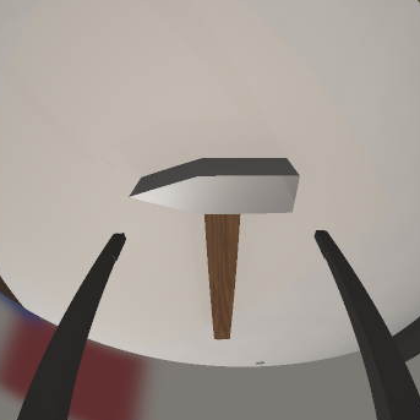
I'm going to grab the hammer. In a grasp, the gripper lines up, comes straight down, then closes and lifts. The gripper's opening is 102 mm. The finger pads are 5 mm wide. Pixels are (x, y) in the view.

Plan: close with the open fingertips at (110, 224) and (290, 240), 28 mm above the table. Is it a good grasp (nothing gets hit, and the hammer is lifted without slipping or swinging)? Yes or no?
No
